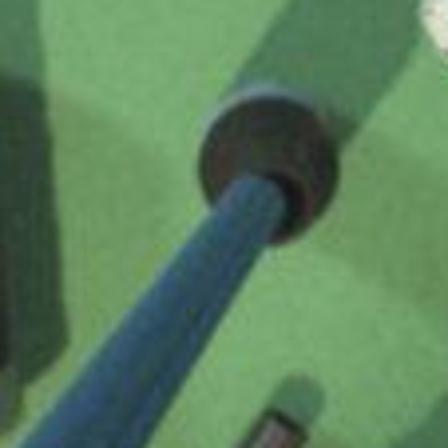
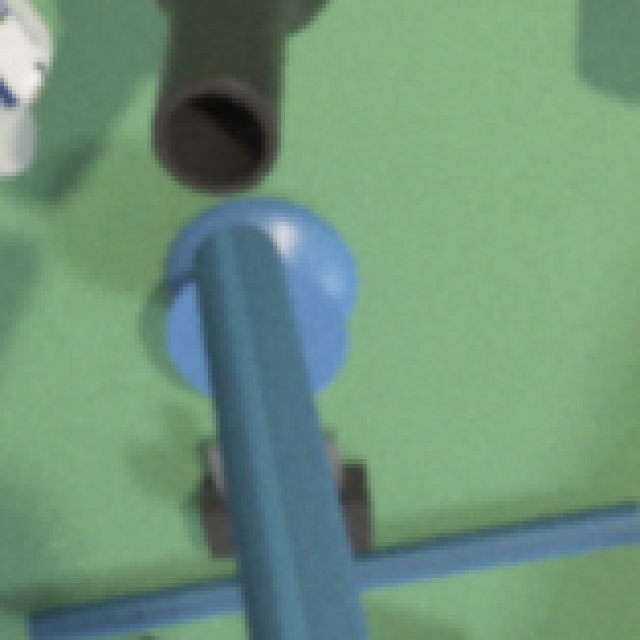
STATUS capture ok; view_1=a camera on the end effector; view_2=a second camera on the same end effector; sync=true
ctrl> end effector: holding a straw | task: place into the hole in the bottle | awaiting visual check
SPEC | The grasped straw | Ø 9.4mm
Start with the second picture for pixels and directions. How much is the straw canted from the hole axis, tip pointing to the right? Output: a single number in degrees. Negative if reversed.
-9
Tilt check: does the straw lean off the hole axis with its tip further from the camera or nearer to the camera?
further
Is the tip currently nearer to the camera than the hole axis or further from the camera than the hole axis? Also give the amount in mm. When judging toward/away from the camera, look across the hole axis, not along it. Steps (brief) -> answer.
Tip at (237,265), hole at (215,141)
Gap along the axis ≈ 17.6 mm
Pushed straight in, it lands at (246,163)
Its miss has a component of 17.5 px further from the camera
Scale that way ≈ 8.27 px/mm
Offset = 17.5 / 8.27 = 2.1 mm
Answer: further, 2.1 mm
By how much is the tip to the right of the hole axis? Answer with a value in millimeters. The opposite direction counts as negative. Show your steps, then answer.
Tip at (237,265), hole at (215,141)
Gap along the axis ≈ 17.6 mm
Pushed straight in, it lands at (246,163)
Its miss has a component of 33.4 px to the right
Scale that way ≈ 9.27 px/mm
Offset = 33.4 / 9.27 = 3.6 mm
Answer: 3.6
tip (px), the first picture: (254,206)
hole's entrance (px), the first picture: (273,205)
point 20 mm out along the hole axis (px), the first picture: (275,226)
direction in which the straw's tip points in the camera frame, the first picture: [0.17, -0.15, 0.98]
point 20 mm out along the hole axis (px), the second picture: (202,258)
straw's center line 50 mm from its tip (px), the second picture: (305,624)
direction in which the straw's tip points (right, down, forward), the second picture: [-0.15, -0.75, 0.64]
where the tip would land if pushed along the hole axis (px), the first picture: (253,189)
